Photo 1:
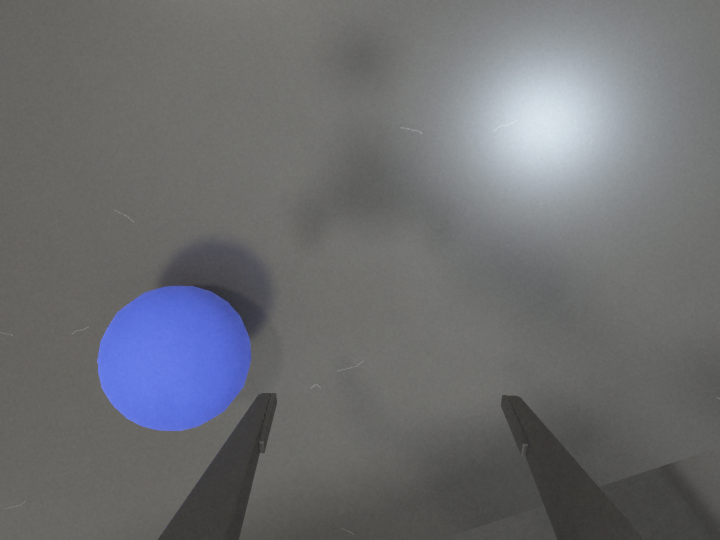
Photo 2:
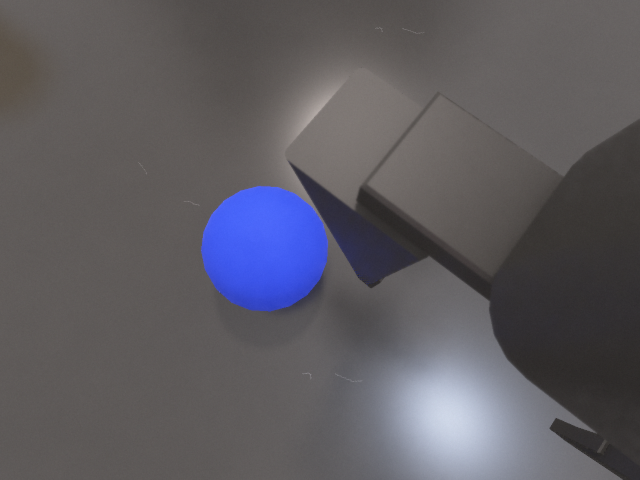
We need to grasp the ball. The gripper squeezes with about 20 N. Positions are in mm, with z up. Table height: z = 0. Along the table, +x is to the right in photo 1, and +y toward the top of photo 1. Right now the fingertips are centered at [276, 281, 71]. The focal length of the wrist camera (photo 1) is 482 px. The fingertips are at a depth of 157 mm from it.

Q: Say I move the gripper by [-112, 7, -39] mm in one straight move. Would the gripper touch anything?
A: Yes
